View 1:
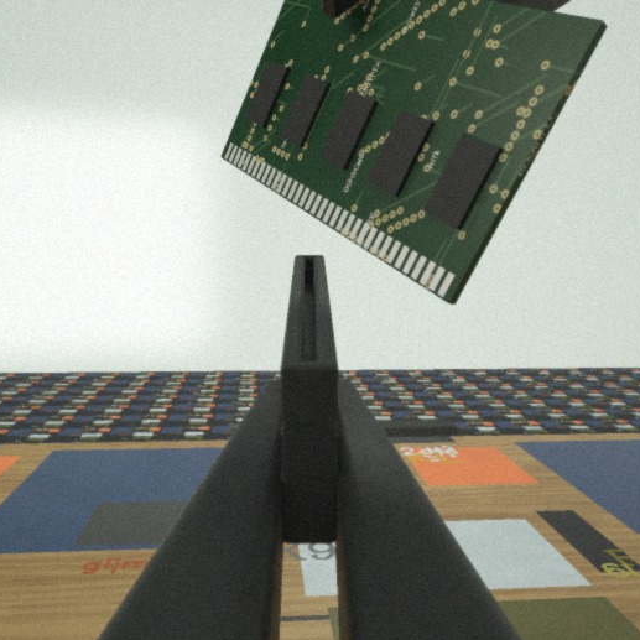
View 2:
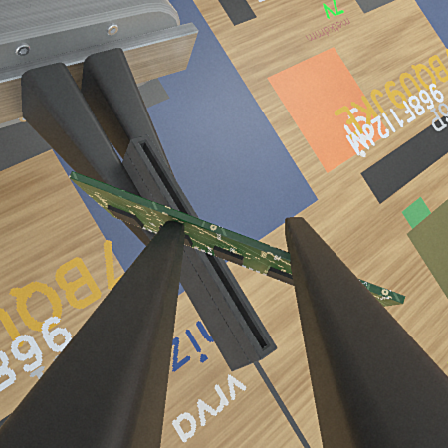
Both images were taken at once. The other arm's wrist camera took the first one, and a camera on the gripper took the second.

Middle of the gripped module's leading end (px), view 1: (313, 216)
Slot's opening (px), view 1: (309, 292)
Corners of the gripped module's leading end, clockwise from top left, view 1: (223, 159), (229, 161), (447, 301), (441, 299)
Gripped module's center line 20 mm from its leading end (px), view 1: (361, 112)
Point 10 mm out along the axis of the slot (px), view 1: (309, 233)
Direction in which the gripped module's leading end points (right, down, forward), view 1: [-0.42, 0.87, 0.27]
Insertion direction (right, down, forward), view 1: [0.00, 0.96, 0.28]
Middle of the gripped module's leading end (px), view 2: (232, 259)
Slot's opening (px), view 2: (200, 239)
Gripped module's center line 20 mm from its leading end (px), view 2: (231, 249)
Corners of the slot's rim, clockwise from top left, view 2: (142, 146), (147, 144), (265, 341), (260, 344)
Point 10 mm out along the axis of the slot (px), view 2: (211, 226)
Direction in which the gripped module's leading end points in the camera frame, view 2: [0.03, 0.27, 0.96]
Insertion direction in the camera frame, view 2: [-0.34, 0.45, 0.83]
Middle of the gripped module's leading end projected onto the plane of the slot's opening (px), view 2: (218, 272)
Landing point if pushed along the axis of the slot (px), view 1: (313, 279)

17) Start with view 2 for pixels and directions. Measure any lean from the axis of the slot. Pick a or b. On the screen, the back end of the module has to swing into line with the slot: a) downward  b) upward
b

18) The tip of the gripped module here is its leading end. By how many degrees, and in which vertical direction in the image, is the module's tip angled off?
12.7° up

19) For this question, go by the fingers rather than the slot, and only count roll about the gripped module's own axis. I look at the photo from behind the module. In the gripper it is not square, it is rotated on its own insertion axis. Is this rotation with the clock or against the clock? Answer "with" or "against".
with

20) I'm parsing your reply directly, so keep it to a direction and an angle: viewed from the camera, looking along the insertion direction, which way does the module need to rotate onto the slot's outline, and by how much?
clockwise 37.6°

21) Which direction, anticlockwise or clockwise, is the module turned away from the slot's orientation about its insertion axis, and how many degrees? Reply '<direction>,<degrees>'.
anticlockwise,37.6

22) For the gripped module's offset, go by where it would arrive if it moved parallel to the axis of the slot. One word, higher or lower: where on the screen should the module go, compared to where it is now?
higher

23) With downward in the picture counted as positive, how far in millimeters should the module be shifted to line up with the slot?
-9.8 mm

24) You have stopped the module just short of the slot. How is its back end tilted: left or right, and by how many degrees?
Left, 21.0°

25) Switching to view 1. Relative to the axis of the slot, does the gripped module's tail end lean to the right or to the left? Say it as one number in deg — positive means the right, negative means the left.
24.9

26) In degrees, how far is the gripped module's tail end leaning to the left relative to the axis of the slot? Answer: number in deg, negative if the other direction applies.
-24.9
